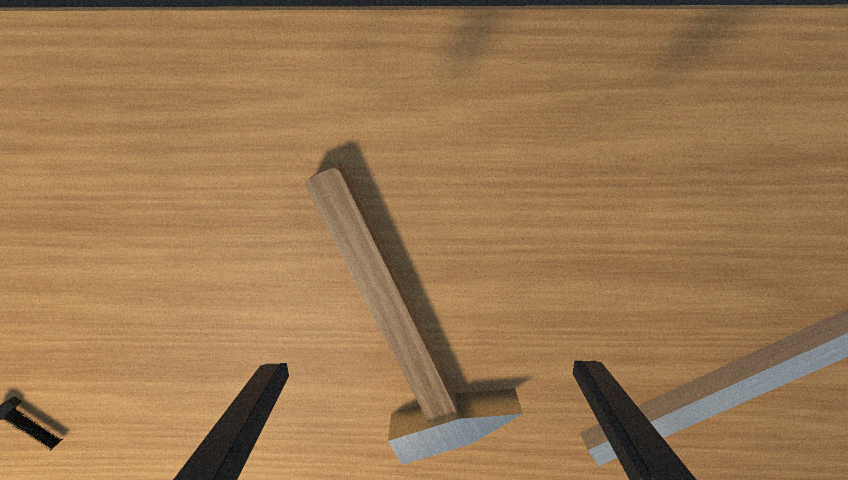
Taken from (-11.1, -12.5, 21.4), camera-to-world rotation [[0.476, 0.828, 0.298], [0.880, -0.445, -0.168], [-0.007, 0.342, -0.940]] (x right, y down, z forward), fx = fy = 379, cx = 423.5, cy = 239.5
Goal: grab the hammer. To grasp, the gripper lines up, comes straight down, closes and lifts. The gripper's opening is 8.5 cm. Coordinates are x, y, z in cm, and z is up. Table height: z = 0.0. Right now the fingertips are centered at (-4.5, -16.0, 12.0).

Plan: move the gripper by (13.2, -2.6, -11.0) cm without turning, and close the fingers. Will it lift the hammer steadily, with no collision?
No.

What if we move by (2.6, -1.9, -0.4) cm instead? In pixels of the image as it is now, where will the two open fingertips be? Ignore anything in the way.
(291, 438) and (542, 436)

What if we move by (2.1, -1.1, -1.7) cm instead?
(314, 390) and (548, 388)

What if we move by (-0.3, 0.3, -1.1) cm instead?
(302, 337) and (564, 334)

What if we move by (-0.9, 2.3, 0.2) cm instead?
(333, 320) and (641, 317)
